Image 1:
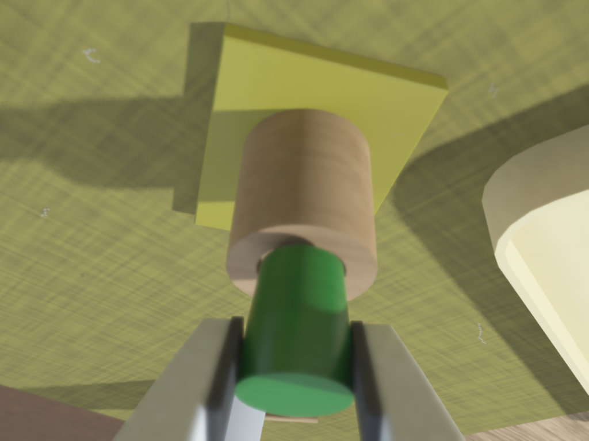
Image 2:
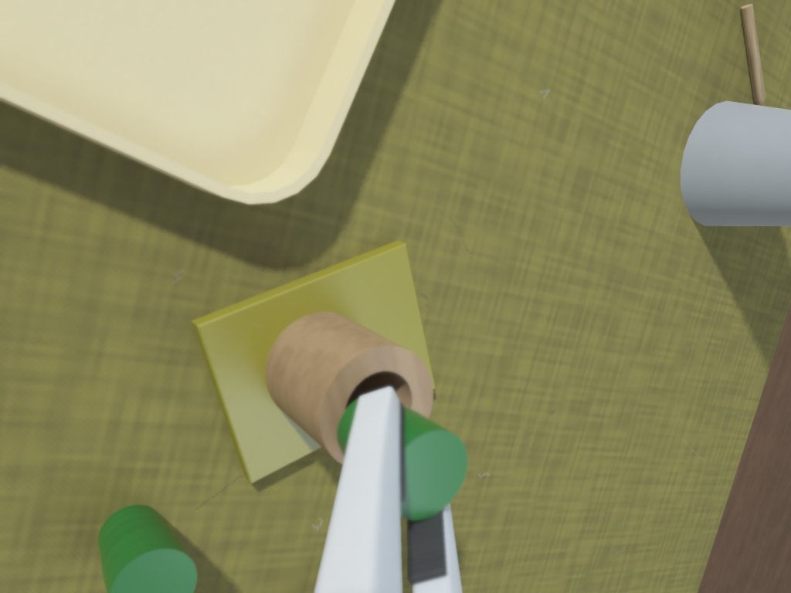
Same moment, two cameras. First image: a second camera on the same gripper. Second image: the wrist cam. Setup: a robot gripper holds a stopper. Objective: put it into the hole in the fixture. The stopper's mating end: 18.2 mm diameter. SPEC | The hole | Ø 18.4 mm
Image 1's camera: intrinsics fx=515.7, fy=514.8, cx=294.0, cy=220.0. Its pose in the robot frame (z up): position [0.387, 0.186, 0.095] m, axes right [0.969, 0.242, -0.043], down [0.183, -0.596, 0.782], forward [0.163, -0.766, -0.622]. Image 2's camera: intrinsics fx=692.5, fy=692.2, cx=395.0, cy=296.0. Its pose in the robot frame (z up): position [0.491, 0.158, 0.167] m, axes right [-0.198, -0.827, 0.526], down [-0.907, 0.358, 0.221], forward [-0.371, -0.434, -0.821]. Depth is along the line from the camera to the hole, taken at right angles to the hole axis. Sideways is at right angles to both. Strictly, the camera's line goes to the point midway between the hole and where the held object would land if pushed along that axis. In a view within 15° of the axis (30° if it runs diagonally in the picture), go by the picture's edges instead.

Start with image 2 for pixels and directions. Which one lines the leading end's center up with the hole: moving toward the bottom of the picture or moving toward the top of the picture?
up
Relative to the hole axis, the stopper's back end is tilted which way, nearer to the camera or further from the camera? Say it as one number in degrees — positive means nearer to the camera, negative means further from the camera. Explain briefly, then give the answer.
Leading end at [367, 426]
20 mm back along its center line: [416, 465]
If it were straight, that would be at [416, 463]
The difference has a component of 1.2 px further from the camera
At about 3.62 px/mm, that's 1.2 / 3.62 = 0.3 mm
Its back end leans asin(0.3 / 20) = 1° that way, so its leading end points nearer to the camera
=> -1
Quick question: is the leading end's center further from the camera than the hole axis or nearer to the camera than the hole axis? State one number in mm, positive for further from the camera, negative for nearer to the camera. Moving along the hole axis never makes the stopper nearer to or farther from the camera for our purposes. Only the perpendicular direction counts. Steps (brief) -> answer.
Image 2: leading end at [367, 426], hole at [379, 408]
Image 1: leading end at [301, 269], hole at [301, 271]
Let g be the gap along the axis, d the offset away from image 2's camera, and s the offset downward in image 2
s ≈ 4.9 mm
In image 2 it looks 0.2 mm out along the axis: 0.62 g + 0.79 d - 0.02 s = 0.2
In image 1 it looks 0.1 mm across the axis (right is positive): -0.94 d - 0.34 s = 0.1
Solving: g = 2.9 mm, d = -1.9 mm
=> -1.9
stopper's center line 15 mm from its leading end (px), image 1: [297, 341]
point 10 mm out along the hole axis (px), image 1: [299, 315]
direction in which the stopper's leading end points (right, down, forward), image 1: [0.06, -0.78, 0.63]
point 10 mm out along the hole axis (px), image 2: [402, 424]
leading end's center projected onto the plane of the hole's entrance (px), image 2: [361, 421]
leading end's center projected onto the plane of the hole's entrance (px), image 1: [302, 256]
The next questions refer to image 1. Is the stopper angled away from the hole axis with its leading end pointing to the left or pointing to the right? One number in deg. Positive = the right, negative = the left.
+1
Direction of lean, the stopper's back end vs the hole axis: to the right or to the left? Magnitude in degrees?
left, 1°
